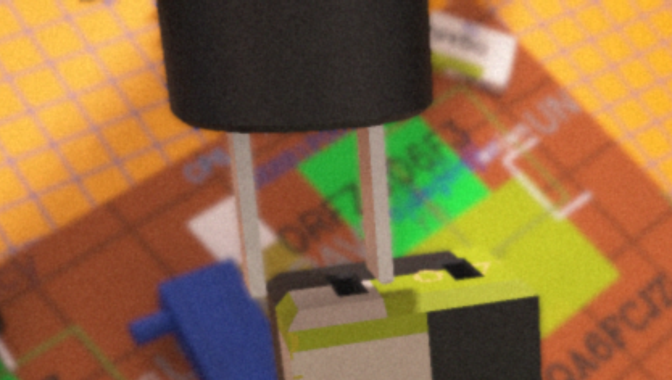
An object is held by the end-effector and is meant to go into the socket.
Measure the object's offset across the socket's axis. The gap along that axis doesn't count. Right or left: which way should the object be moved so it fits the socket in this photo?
right
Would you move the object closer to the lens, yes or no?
No
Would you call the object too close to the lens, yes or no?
Yes
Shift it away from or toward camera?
Away
